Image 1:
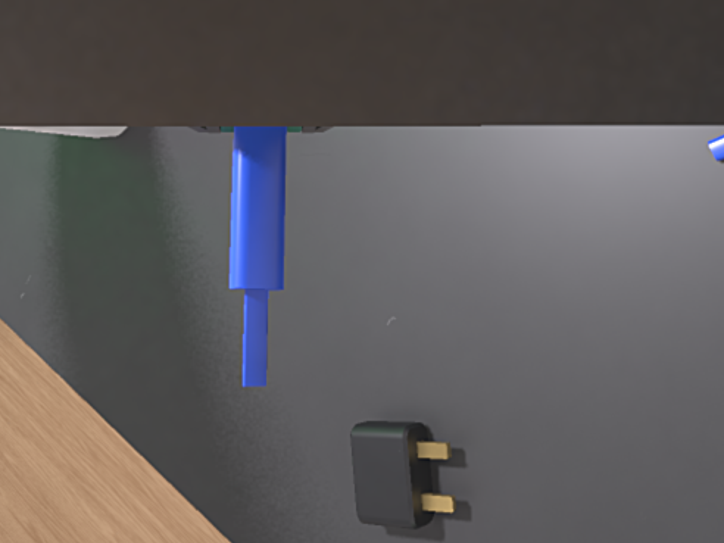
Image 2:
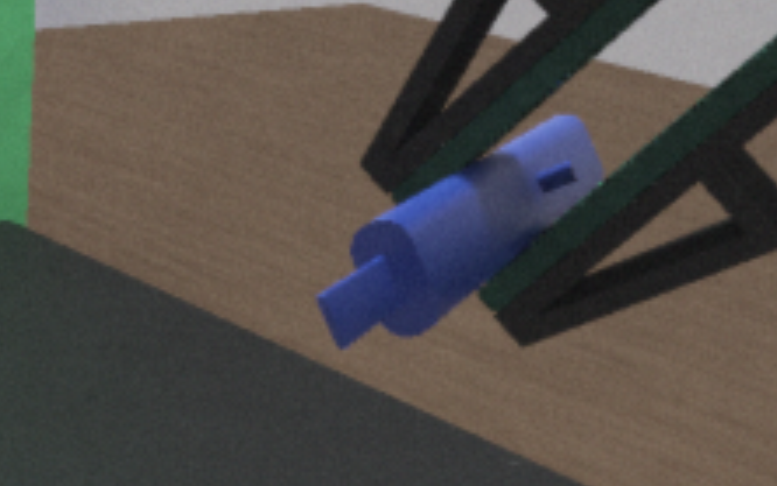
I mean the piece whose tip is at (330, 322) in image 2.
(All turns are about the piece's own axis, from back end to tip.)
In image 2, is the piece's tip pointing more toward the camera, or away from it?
Toward
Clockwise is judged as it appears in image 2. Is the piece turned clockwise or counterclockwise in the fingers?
Clockwise
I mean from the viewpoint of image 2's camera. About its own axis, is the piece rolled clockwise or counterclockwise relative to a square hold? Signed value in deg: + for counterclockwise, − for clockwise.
-18.1
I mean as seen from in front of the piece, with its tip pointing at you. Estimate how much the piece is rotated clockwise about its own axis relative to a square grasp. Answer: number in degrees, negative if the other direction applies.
18.1
